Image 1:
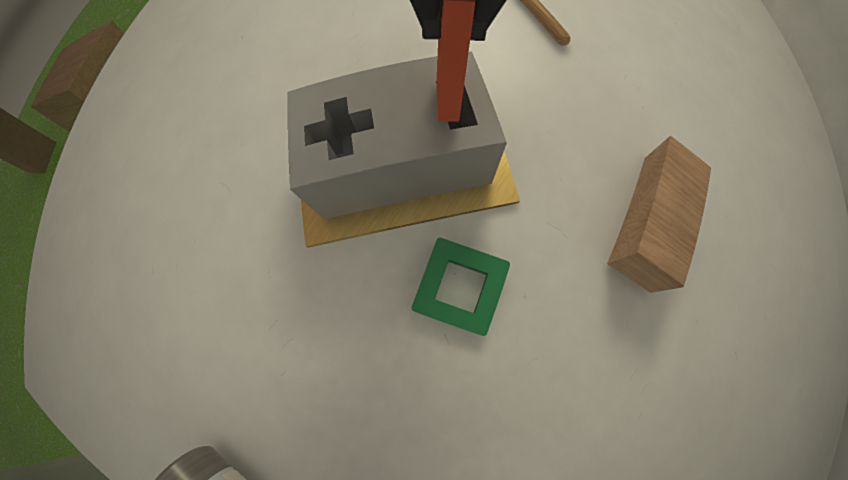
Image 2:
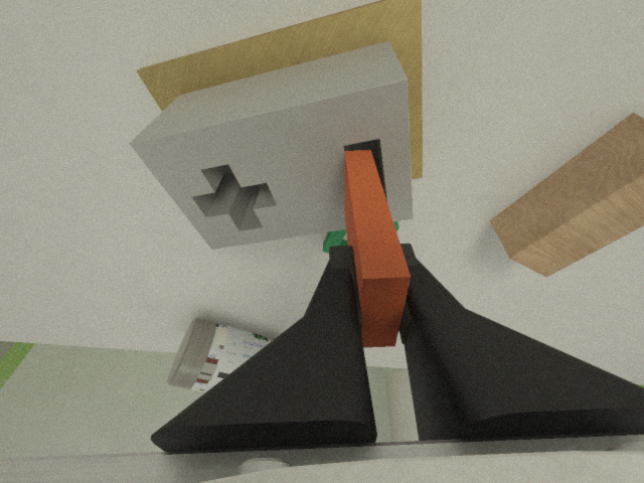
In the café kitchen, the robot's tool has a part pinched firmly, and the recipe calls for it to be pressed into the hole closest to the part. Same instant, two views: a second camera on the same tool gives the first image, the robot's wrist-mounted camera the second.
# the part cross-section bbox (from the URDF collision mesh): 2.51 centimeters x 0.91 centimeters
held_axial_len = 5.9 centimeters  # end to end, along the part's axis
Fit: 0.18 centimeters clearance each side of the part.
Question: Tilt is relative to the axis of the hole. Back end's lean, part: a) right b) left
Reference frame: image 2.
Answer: a
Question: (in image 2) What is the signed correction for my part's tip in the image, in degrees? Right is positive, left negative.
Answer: 3°
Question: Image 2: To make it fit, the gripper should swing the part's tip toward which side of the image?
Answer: Right
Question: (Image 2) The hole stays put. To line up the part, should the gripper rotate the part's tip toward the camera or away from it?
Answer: Rotate the tip 5° toward the camera.
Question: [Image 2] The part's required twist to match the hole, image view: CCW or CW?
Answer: CCW
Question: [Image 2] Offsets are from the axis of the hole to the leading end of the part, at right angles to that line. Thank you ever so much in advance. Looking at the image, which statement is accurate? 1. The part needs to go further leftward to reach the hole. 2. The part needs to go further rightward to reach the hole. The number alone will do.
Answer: 2
